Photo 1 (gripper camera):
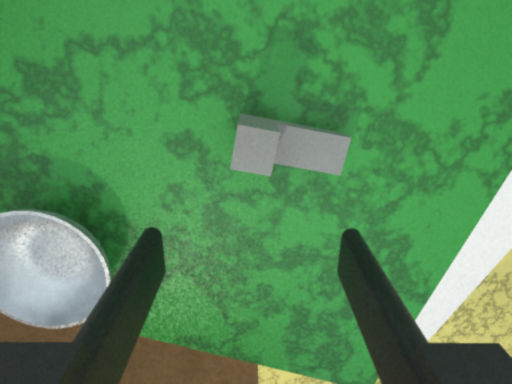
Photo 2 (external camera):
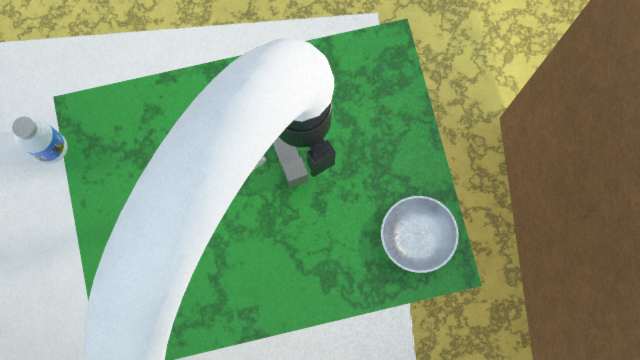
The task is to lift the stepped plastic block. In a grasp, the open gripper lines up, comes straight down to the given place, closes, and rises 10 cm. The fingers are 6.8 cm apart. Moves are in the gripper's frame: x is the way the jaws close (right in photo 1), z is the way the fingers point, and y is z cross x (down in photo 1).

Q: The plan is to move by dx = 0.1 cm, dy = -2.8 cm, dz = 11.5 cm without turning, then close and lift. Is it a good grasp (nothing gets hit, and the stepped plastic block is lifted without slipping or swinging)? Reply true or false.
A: true

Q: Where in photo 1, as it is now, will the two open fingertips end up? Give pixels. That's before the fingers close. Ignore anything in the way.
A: (204, 126) and (303, 127)

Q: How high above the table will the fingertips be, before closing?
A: 2.9 cm

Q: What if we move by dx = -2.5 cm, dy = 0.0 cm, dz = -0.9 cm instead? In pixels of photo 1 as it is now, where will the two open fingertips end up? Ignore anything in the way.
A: (91, 264) and (277, 265)

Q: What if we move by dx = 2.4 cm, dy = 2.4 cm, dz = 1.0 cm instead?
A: (230, 286) and (381, 287)

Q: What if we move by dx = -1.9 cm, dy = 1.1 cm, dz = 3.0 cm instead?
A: (142, 237) and (281, 238)

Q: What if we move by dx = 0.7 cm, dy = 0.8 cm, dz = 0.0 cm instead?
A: (184, 268) and (353, 269)

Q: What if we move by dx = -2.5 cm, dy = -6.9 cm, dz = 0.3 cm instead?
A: (69, 62) and (280, 64)

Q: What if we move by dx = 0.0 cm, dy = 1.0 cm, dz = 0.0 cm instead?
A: (167, 271) and (335, 272)

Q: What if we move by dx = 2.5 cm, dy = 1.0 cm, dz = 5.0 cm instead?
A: (235, 218) and (359, 219)
